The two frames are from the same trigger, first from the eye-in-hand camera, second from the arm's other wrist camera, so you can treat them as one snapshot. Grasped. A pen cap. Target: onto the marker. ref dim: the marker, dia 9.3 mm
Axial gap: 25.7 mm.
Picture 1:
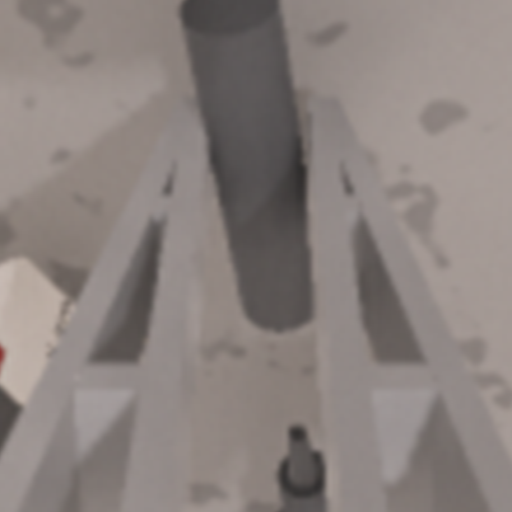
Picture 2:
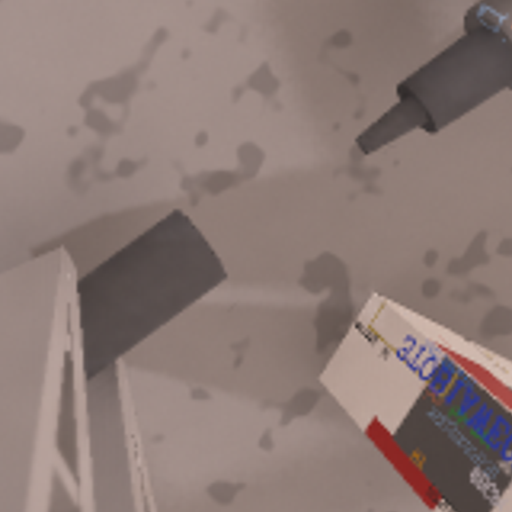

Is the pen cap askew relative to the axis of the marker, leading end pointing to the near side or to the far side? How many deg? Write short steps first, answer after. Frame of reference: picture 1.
If it were straight, the pen cap would be seen about 45° from end-on
It's seen about 41° from end-on
Its rear end leans 45 - 41 = 4° to the near side, so its leading end points to the far side
Final answer: far side, 4 degrees
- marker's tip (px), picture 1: (297, 432)
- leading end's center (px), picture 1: (283, 298)
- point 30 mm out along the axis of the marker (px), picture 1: (270, 281)
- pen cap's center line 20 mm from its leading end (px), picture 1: (263, 191)
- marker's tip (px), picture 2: (361, 146)
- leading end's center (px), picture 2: (202, 242)
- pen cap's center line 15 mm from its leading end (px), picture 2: (115, 306)
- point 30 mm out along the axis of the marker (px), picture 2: (183, 269)
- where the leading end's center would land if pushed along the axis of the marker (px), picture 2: (354, 137)
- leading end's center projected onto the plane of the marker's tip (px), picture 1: (305, 425)

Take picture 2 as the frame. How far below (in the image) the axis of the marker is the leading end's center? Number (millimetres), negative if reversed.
-1.5

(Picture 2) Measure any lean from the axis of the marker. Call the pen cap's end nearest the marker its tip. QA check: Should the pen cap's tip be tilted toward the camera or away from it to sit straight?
The tip should be tilted 3° toward the camera.

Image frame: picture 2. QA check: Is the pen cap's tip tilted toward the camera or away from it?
The tip is tilted 3° away from the camera.
